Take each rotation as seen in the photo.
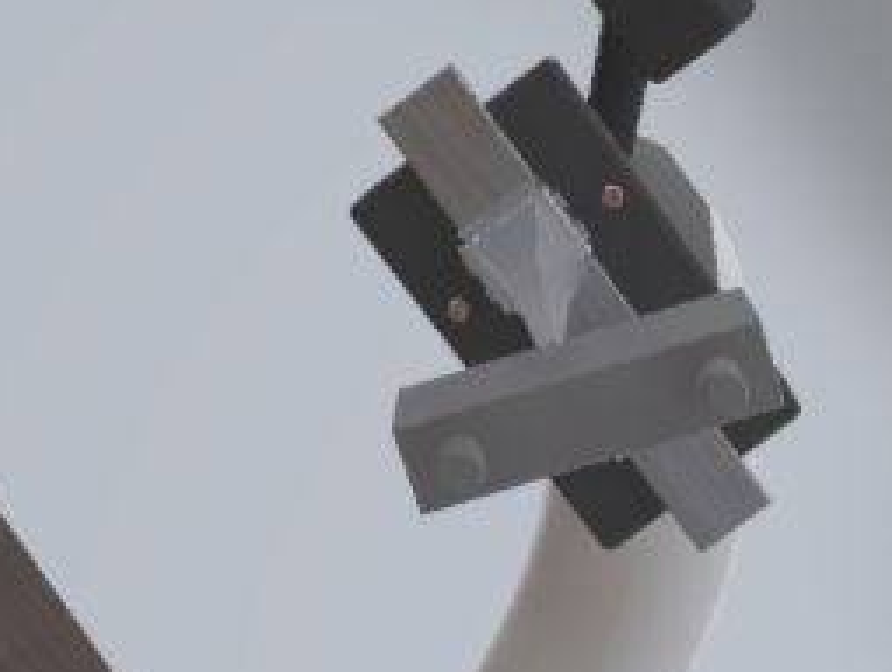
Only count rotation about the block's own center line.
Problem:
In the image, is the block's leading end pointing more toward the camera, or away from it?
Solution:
Toward
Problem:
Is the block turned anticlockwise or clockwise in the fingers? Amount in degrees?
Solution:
19° clockwise
